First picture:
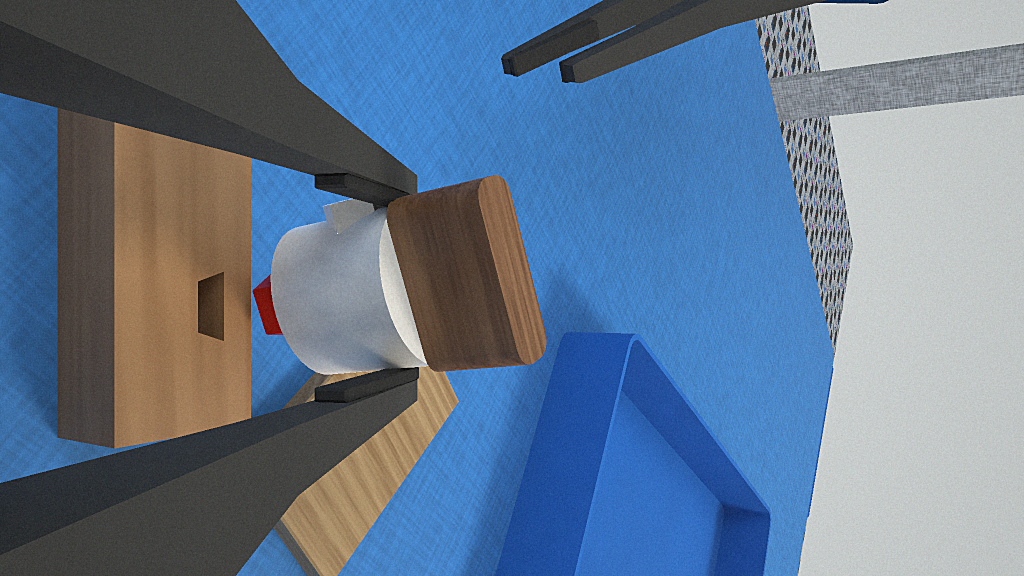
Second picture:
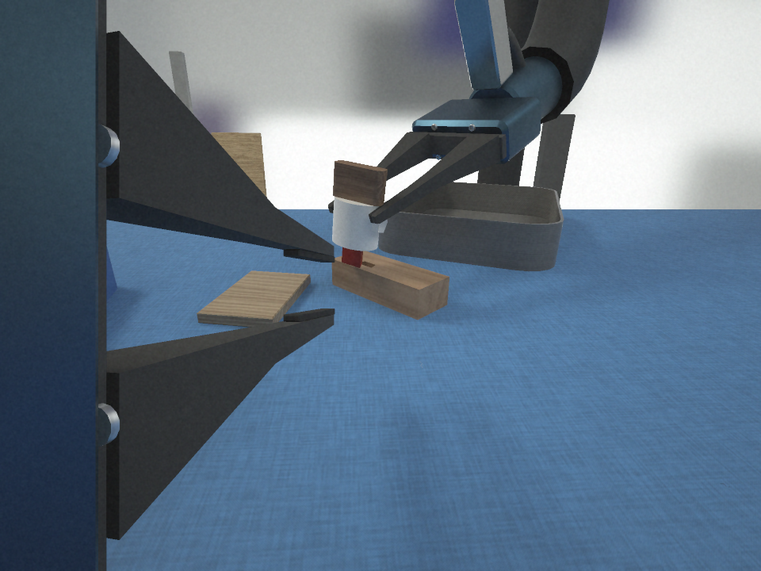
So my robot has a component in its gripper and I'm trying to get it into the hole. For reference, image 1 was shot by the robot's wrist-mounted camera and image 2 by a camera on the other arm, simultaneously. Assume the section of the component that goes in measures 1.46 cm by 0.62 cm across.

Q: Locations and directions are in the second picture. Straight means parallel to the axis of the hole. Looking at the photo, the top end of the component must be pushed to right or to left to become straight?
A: left
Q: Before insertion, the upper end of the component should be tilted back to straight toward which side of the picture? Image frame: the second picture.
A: Left
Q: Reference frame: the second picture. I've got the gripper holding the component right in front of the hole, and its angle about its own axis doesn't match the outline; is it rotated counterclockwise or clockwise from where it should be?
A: It's rotated 15.9° counterclockwise from where it should be.
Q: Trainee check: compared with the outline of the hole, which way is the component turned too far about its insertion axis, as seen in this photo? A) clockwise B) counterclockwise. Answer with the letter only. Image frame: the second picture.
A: B
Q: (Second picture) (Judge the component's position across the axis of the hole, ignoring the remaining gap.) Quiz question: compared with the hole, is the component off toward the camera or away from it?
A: Toward it
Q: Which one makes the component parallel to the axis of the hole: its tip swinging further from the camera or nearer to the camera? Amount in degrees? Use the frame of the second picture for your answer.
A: Nearer, 5.0°
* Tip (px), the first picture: [268, 308]
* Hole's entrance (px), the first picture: [211, 306]
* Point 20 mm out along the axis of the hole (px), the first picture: [275, 307]
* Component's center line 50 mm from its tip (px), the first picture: [447, 280]
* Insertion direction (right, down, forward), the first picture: [-0.84, 0.00, 0.54]
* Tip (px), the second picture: [353, 263]
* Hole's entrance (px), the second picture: [367, 264]
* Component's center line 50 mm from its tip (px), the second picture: [358, 190]
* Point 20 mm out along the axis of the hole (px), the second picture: [367, 236]
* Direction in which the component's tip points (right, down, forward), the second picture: [-0.10, 0.89, 0.45]
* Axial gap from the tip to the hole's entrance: 3.0 mm
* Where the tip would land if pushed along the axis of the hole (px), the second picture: [353, 268]
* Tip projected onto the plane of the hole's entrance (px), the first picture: [259, 308]
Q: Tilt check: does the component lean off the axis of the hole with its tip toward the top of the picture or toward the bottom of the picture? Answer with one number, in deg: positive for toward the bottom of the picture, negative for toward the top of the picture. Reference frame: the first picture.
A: 6.8
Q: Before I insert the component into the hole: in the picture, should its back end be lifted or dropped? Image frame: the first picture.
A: Dropped
